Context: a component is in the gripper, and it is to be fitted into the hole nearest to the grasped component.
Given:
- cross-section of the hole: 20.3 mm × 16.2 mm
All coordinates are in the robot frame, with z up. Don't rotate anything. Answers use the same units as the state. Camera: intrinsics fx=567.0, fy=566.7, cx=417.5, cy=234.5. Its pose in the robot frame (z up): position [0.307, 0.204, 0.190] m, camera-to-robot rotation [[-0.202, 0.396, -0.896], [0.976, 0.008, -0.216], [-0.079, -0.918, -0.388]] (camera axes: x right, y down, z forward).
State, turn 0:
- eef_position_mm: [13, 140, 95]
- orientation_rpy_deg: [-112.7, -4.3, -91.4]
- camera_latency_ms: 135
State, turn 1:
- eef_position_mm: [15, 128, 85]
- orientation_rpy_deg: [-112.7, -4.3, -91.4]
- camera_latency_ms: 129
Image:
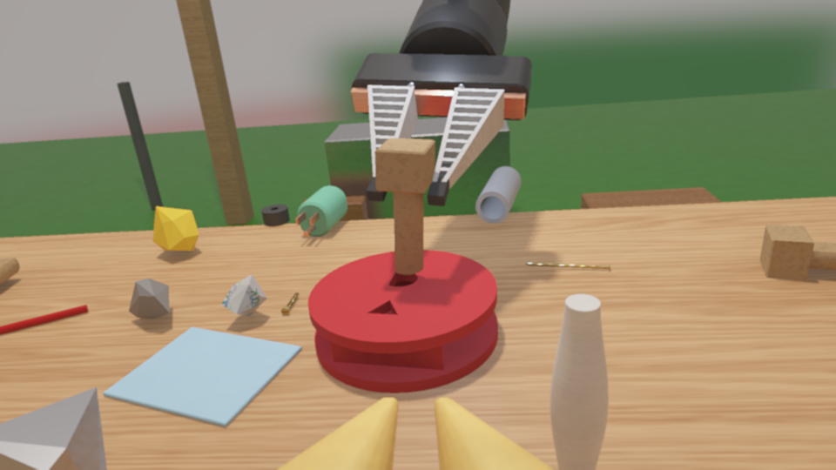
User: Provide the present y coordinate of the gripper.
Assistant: 128
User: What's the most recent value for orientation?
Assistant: [-112.7, -4.3, -91.4]
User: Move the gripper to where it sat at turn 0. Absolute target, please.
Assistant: [13, 140, 95]
